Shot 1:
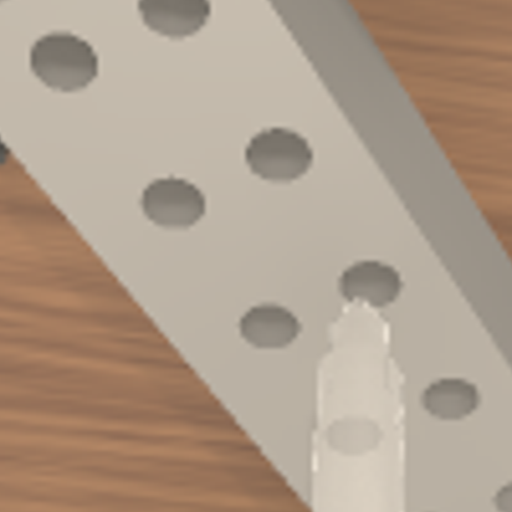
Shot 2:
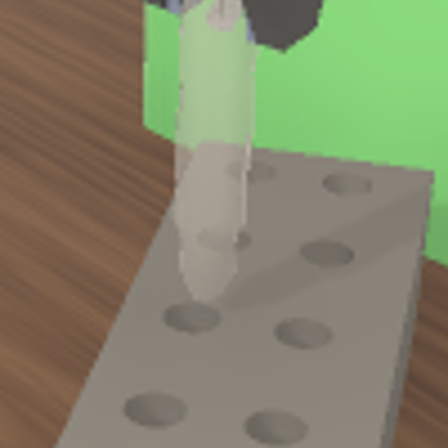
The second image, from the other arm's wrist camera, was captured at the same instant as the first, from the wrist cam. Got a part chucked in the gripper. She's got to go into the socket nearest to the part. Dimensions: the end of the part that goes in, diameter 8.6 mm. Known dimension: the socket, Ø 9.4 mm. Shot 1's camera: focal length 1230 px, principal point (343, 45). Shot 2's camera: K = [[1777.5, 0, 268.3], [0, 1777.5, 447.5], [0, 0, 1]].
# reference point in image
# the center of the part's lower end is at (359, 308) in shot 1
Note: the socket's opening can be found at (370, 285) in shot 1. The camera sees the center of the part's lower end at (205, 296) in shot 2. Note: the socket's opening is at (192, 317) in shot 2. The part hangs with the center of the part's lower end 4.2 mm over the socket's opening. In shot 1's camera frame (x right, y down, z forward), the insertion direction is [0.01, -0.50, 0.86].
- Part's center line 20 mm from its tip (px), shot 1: (359, 409)
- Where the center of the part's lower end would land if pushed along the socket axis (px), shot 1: (359, 290)
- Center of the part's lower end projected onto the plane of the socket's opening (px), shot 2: (204, 319)
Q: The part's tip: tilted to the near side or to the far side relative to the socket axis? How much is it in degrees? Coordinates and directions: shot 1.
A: 0°
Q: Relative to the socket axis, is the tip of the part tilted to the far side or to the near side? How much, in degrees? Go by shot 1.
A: 0°
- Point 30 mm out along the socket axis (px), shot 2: (201, 145)
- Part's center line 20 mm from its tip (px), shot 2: (211, 182)
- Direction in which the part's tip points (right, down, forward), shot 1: [0.01, -0.50, 0.86]
